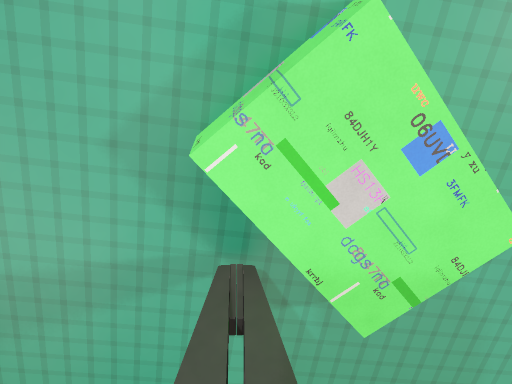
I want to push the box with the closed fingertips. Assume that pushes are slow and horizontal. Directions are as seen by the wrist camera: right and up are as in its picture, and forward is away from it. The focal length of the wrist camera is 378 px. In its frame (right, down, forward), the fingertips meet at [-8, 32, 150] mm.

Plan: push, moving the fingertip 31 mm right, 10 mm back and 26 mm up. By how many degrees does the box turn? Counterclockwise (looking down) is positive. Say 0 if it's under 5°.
0

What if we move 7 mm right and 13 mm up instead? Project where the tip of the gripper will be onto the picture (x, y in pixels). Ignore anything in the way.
[255, 238]

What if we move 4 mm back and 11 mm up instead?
[236, 245]
